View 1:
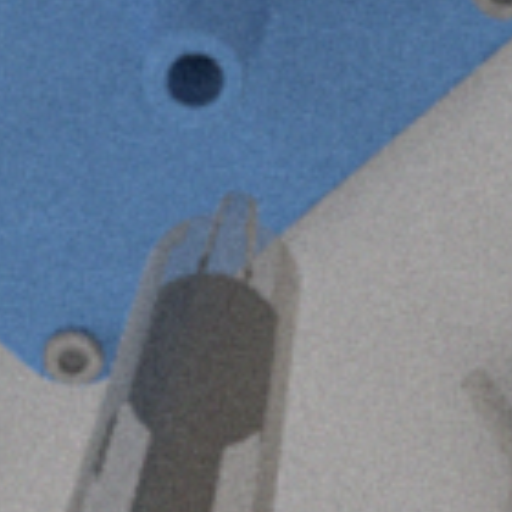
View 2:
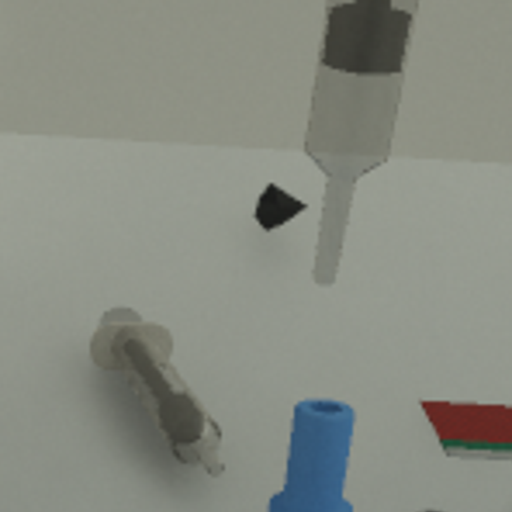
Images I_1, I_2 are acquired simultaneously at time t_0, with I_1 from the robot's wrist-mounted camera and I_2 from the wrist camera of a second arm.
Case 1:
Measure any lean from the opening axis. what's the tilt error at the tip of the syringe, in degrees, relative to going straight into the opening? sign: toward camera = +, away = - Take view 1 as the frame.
-8°
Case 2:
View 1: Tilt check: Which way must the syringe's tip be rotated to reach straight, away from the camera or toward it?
The tip must be rotated 8° toward the camera.
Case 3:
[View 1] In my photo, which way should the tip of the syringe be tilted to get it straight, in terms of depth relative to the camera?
Toward the camera
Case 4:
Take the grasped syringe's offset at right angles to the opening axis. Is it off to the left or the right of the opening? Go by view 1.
right
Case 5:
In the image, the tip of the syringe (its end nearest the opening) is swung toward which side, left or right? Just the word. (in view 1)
right
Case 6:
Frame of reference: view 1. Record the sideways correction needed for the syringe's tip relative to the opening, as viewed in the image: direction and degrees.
Left, 4°
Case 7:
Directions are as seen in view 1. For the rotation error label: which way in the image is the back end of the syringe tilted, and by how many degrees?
Left, 4°
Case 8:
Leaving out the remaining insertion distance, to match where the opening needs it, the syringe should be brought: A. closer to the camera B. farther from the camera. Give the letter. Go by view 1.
A
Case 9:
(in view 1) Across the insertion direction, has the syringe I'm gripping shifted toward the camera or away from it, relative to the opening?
It has shifted away from the camera.
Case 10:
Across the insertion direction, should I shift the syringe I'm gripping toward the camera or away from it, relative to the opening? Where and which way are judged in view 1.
I should shift it toward the camera.
